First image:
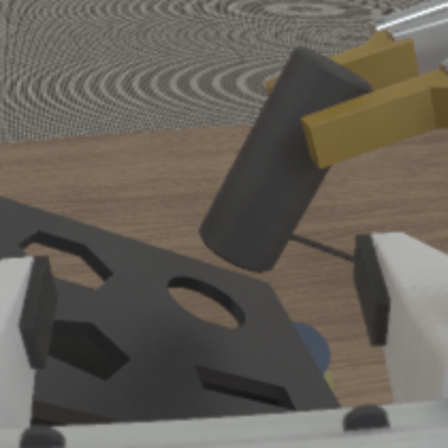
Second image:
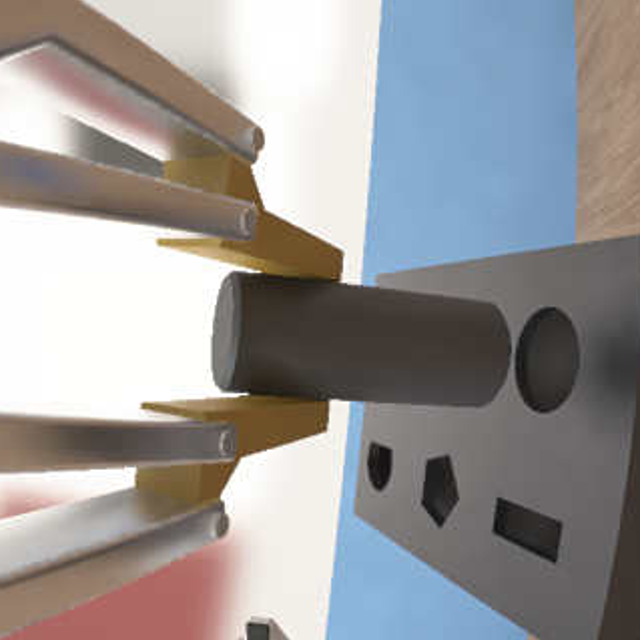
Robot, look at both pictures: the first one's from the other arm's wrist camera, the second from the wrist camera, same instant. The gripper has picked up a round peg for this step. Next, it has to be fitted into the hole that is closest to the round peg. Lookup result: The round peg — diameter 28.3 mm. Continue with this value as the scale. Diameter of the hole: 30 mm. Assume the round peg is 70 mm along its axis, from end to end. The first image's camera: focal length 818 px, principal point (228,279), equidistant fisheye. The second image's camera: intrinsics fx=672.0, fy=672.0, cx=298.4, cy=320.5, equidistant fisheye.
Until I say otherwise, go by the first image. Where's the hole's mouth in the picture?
(207,301)
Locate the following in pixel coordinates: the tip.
(234,250)
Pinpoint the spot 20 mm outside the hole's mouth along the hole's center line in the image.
(233,253)
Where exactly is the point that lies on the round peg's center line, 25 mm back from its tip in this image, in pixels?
(269,186)
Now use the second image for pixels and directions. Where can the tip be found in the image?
(483,354)
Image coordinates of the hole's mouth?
(545,360)
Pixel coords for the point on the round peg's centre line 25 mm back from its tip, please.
(399,347)
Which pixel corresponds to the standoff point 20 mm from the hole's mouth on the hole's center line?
(486,354)
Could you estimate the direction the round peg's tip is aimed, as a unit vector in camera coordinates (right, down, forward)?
[0.95, 0.10, 0.29]
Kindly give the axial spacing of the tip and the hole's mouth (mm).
21.0
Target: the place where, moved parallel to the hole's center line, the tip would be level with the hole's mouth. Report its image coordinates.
(545,360)
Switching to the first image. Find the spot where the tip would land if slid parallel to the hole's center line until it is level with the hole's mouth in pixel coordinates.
(207,301)
